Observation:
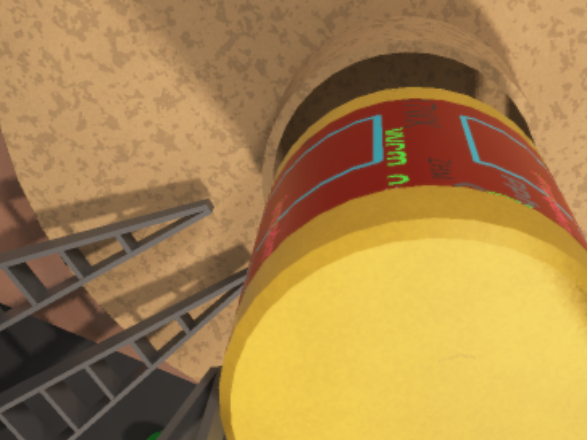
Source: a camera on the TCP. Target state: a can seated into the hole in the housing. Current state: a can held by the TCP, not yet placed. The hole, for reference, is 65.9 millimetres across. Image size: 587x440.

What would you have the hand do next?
It's lined up and straight, so guide it straight in.
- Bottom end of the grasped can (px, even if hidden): x=411, y=231
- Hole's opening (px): x=405, y=189
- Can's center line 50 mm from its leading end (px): x=423, y=355
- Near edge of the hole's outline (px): x=392, y=53
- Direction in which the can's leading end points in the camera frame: [-0.01, -0.54, 0.84]
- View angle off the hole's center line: 22°
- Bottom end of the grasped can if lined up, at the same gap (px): x=410, y=232
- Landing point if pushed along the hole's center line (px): x=406, y=189
